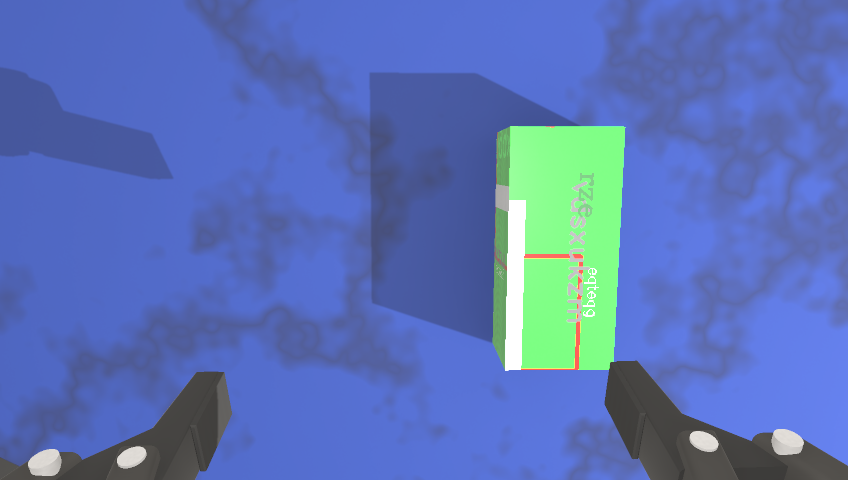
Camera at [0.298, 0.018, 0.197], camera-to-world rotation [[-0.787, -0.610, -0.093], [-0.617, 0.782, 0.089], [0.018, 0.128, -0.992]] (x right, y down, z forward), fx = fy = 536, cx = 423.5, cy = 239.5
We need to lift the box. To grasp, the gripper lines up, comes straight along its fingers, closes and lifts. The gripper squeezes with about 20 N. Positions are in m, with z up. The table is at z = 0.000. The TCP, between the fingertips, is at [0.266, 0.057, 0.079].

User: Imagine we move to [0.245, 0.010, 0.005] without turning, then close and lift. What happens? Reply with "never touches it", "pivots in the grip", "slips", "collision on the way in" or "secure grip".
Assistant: secure grip

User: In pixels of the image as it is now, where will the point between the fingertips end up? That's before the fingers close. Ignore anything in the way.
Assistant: [542, 243]

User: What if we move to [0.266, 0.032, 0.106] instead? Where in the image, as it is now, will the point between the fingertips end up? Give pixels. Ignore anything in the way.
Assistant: [507, 341]

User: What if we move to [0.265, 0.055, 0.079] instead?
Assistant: [426, 386]

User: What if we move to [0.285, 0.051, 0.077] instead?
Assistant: [369, 319]
